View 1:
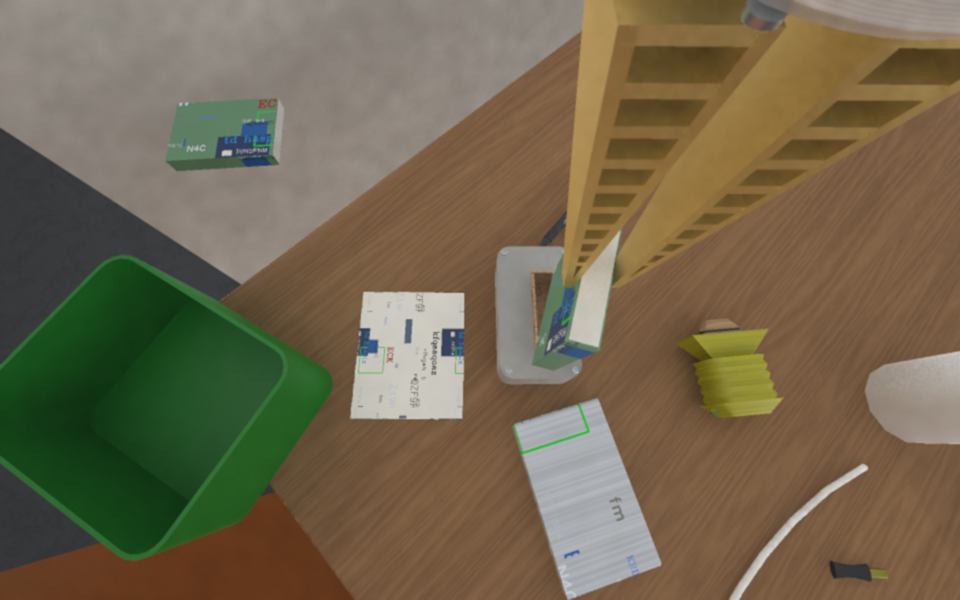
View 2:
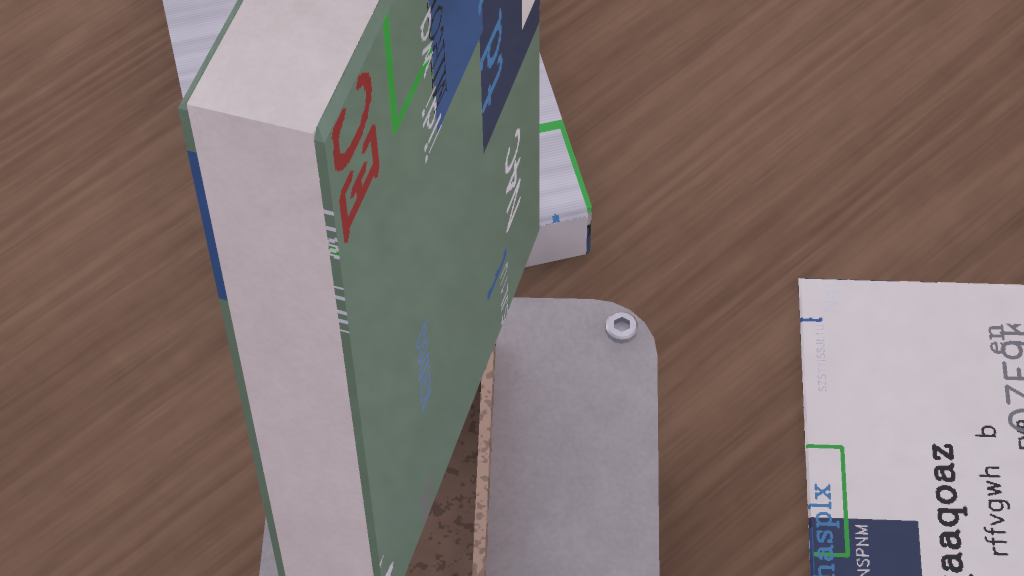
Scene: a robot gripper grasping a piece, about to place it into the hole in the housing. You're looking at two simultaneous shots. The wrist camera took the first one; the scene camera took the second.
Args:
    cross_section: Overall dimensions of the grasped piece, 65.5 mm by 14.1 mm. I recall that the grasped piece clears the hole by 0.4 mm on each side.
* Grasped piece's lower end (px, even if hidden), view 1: (553,319)
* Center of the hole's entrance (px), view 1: (546,315)
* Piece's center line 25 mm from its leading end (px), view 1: (561,309)
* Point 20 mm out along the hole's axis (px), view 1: (552,306)
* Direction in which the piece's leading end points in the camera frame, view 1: [-0.02, 0.26, 0.96]
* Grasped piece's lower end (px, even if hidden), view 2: (419,402)
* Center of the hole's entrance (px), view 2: (421,530)
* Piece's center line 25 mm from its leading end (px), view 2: (409,292)
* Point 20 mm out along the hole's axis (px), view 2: (414,463)
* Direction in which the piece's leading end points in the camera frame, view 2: [0.01, 0.60, 0.80]
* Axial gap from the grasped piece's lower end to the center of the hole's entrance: 21 mm
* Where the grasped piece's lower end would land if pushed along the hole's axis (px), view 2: (426,475)
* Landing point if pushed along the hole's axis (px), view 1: (547,327)

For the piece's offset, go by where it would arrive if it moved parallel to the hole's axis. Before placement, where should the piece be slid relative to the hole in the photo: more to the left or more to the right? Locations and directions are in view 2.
It should be slid more to the left.

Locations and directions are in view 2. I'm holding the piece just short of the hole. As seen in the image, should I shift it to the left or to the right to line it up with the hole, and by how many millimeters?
To the left, 1 mm

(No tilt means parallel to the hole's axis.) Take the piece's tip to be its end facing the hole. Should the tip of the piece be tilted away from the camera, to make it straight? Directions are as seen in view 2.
Yes

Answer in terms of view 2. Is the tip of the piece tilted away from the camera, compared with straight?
No

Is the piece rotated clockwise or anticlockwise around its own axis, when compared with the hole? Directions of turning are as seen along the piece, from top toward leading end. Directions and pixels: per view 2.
Clockwise

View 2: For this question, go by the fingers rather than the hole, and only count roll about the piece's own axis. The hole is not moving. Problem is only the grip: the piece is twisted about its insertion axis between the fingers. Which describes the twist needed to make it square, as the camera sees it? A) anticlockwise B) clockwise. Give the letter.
A

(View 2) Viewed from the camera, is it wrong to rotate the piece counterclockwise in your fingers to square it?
No

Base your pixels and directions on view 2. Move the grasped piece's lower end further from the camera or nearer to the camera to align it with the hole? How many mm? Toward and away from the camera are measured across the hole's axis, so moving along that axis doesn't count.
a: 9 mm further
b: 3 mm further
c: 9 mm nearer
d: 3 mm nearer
c

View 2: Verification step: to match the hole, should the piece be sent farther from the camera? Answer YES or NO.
NO
